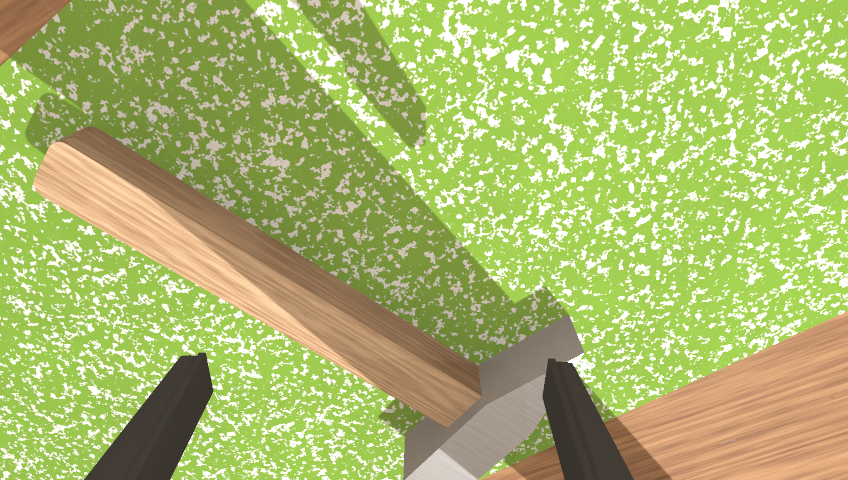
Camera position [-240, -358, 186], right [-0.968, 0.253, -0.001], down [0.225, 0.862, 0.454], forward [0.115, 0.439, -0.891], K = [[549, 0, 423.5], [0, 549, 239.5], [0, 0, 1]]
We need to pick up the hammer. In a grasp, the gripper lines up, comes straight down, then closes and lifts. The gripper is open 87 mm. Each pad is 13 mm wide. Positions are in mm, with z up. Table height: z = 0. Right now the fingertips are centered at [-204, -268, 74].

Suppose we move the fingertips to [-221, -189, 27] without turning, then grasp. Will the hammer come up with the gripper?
No.

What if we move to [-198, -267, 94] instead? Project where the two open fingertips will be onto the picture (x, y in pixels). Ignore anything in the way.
[161, 436] and [539, 442]

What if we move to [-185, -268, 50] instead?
[181, 329] and [467, 334]

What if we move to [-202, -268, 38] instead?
[246, 296] and [519, 301]

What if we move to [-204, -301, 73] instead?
[154, 261] and [521, 268]

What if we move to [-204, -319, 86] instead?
[81, 214] and [515, 223]
